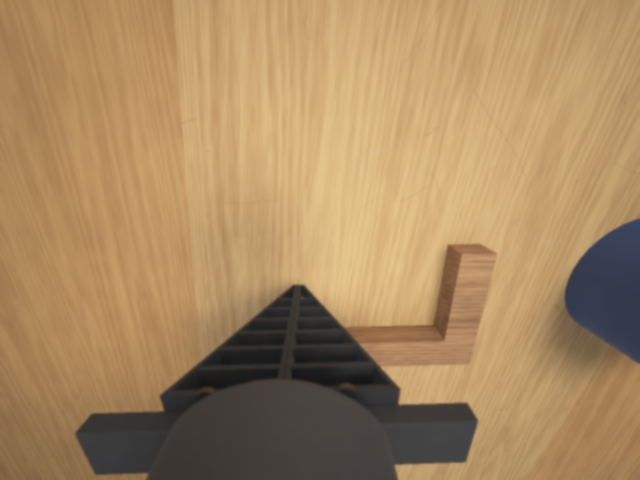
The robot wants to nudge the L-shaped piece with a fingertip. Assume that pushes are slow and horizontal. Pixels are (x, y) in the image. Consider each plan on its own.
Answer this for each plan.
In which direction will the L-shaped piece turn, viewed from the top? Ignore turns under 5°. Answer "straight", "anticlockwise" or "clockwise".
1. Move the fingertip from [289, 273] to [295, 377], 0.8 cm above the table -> anticlockwise
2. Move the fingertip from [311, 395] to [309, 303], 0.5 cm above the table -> clockwise
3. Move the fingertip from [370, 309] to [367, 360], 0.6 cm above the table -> anticlockwise
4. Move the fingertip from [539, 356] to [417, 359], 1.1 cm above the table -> clockwise
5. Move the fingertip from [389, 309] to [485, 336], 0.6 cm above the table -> clockwise
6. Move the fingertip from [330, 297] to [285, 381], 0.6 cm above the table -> anticlockwise
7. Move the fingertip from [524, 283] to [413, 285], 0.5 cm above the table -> anticlockwise
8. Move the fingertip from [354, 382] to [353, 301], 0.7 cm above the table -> clockwise
